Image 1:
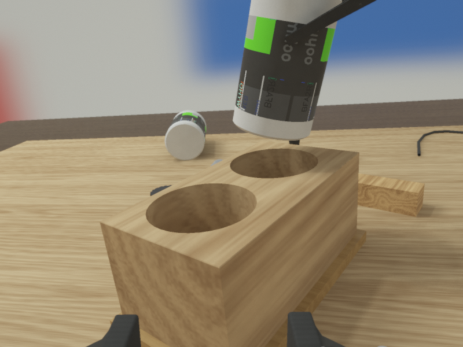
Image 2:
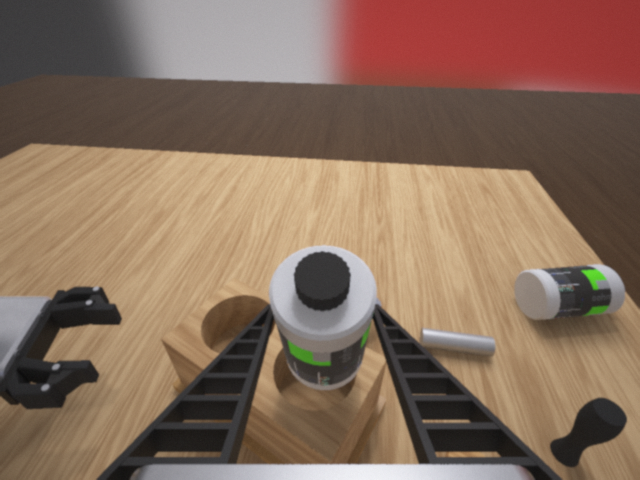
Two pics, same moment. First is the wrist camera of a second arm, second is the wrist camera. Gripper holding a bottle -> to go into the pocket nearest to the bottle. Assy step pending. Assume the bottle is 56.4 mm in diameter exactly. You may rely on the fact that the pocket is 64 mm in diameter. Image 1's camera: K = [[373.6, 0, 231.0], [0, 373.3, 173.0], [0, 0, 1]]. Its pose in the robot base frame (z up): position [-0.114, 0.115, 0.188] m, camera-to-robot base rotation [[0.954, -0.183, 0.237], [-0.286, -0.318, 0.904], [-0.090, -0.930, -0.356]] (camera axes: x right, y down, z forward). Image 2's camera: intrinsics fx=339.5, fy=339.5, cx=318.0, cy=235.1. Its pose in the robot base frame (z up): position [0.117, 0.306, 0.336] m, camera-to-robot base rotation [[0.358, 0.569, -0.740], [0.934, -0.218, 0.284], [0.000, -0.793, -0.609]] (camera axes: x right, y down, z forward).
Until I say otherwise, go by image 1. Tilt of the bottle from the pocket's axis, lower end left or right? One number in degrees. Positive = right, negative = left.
-14

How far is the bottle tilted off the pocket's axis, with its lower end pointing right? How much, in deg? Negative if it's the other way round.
-14

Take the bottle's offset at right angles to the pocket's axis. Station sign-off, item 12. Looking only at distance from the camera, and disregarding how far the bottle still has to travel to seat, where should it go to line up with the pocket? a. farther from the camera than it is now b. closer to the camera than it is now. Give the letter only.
b

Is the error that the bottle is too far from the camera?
Yes

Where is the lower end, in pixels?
[270, 128]

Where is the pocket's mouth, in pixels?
[273, 161]

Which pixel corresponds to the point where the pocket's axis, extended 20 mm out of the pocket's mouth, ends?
[271, 135]

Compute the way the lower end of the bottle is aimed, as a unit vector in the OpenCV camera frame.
[-0.15, 0.91, 0.39]

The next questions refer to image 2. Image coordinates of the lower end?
[324, 349]

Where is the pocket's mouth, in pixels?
[314, 368]

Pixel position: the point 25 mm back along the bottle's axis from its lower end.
[324, 336]

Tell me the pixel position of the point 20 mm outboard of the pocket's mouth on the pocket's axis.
[314, 353]

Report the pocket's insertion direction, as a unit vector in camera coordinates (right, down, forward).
[0.00, 0.79, 0.61]

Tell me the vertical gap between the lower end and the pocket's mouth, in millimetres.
23.5

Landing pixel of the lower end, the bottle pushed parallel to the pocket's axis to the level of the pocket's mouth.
[324, 367]

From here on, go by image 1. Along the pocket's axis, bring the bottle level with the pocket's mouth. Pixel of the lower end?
[272, 158]

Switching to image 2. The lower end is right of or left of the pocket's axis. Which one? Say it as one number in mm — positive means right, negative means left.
7.2
